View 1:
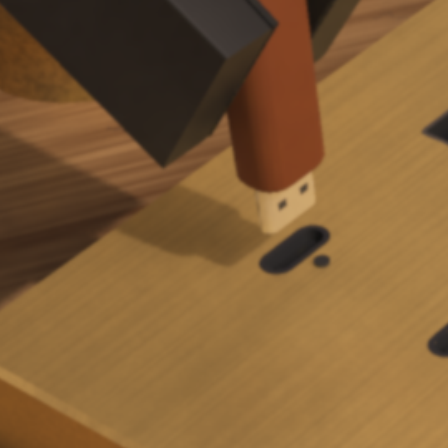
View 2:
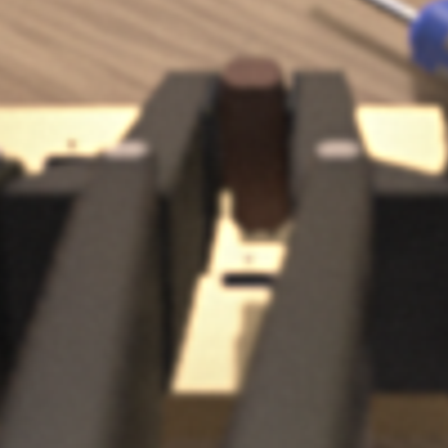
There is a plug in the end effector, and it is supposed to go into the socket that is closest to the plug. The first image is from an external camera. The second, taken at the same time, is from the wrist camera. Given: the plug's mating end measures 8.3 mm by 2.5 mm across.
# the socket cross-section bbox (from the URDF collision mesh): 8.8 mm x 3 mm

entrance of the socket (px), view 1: (294, 249)
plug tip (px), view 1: (288, 215)
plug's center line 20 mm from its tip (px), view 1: (267, 71)
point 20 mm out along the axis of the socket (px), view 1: (275, 111)
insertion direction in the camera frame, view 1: [0.04, 0.74, 0.67]
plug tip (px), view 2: (261, 241)
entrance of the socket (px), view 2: (247, 279)
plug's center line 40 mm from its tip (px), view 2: (252, 74)
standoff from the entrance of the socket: 7.8 mm
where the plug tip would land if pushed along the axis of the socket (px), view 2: (263, 267)
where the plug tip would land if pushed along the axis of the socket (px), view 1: (295, 267)
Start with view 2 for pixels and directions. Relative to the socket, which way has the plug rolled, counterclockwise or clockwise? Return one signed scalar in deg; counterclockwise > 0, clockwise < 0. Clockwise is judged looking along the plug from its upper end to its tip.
0
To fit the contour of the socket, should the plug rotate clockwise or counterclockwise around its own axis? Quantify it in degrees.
0 degrees
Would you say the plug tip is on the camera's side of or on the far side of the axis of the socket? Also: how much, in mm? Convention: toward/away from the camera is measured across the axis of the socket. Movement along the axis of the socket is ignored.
far side, 2.2 mm
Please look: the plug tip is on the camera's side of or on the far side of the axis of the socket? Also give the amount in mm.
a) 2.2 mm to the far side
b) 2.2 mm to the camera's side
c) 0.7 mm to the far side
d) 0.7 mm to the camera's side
a
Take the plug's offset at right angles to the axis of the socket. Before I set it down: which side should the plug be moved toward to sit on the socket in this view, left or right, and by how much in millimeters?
Left, 2.7 millimeters
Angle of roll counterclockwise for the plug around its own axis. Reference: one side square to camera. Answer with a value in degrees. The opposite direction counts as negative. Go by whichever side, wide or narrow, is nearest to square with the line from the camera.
-4
